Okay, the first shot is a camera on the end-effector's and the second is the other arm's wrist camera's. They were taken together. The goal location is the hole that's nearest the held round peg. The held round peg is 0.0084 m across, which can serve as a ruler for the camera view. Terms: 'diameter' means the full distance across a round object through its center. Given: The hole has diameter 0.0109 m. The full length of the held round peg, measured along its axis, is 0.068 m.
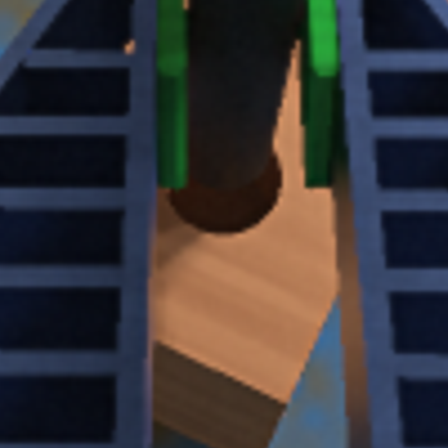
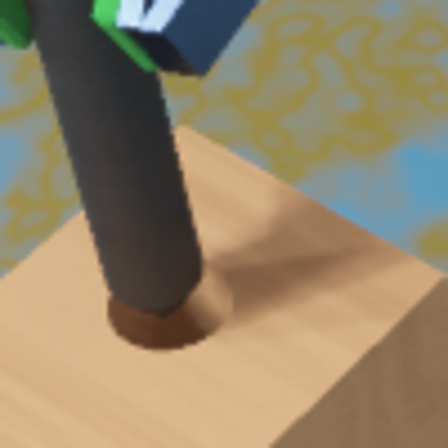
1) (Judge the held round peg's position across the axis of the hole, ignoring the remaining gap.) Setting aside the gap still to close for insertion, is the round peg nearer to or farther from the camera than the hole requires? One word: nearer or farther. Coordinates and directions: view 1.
farther
